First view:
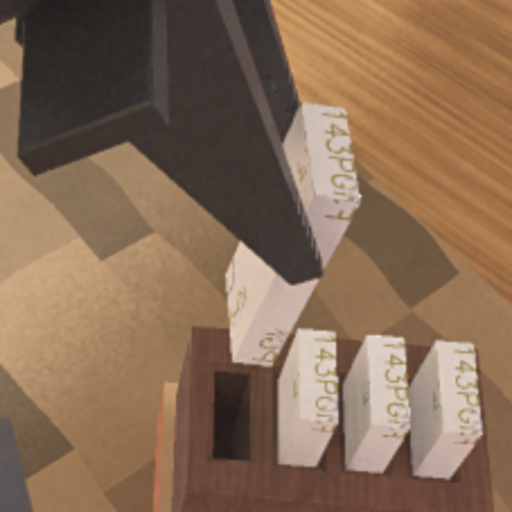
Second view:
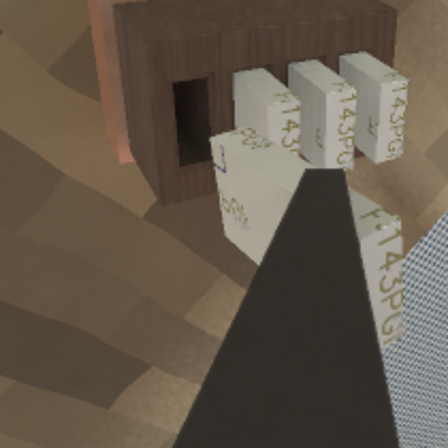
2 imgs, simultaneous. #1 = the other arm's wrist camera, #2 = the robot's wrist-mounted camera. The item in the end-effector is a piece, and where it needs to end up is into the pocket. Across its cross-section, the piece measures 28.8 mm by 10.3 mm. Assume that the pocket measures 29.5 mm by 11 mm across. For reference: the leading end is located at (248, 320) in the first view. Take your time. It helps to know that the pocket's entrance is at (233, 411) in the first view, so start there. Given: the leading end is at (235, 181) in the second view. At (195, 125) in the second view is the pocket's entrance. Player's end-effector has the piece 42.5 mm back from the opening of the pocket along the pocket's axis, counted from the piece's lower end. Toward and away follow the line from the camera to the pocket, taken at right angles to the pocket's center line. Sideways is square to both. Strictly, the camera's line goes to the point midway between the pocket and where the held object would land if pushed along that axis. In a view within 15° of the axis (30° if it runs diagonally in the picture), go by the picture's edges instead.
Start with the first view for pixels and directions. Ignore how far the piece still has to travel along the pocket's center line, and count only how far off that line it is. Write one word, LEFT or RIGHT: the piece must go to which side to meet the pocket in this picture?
RIGHT

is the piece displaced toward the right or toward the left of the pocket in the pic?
toward the left

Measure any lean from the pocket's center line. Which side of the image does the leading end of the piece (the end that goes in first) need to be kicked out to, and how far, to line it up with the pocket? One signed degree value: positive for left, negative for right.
-6°

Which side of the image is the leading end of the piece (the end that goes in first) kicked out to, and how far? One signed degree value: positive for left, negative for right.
6°

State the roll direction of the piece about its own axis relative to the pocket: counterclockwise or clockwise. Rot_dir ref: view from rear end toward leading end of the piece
counterclockwise

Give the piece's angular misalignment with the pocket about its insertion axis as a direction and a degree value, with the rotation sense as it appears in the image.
anticlockwise 3 deg

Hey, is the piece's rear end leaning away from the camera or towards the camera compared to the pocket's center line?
away

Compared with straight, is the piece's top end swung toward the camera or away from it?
The top end is swung away from the camera.
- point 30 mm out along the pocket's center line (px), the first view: (251, 357)
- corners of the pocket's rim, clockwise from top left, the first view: (215, 367), (252, 370), (251, 458), (213, 454)
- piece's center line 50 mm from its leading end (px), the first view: (314, 183)
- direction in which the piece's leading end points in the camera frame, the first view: [-0.15, 0.53, 0.84]
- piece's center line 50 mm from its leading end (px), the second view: (352, 268)
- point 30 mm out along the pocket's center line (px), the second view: (230, 168)
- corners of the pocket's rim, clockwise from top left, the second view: (174, 84), (209, 79), (214, 162), (181, 169)
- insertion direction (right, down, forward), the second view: [-0.51, -0.41, 0.76]
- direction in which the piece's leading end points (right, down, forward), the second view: [-0.62, -0.30, 0.73]
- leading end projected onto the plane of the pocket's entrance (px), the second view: (185, 117)
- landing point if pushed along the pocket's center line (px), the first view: (222, 400)
